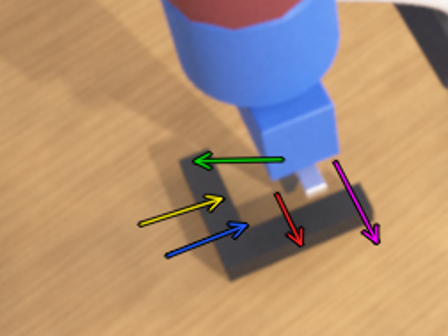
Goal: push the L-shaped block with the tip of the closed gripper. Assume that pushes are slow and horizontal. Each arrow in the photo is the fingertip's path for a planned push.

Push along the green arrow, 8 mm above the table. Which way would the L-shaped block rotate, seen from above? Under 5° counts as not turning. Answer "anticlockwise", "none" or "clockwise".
anticlockwise
